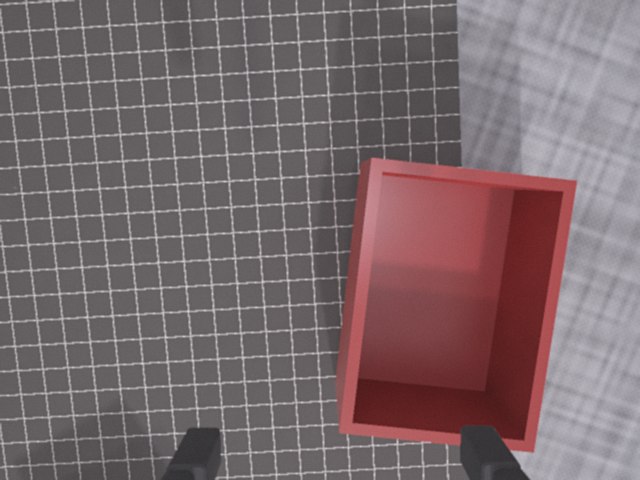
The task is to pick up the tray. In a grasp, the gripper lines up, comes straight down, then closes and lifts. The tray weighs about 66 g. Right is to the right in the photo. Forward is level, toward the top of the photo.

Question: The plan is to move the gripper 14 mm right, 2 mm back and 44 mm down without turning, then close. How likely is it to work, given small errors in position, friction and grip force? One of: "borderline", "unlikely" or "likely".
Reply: borderline
